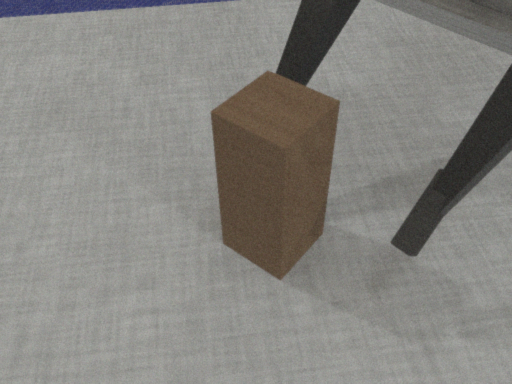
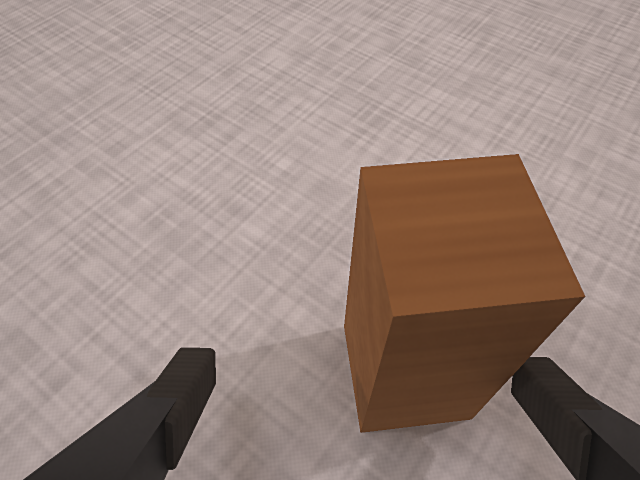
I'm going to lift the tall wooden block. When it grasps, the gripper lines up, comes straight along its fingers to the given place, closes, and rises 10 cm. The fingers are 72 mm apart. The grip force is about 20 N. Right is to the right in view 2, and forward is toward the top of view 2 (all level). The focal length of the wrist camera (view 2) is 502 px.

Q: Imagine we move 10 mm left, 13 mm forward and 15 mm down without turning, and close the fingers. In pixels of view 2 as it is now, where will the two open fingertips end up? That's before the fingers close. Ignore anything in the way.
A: (194, 341) and (449, 348)

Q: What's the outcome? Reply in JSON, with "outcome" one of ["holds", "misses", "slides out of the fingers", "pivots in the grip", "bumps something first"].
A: {"outcome": "bumps something first"}

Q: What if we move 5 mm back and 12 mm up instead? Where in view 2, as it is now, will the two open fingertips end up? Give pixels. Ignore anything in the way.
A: (204, 370) and (533, 380)
